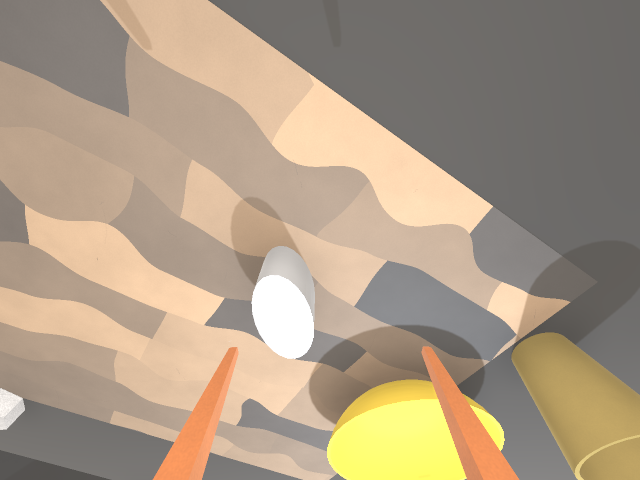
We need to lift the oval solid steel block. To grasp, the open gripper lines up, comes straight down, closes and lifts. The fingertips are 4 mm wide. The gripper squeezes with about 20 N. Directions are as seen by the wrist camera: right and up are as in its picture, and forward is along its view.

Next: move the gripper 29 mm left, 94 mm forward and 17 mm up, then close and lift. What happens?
It's held firmly, and lifts cleanly.
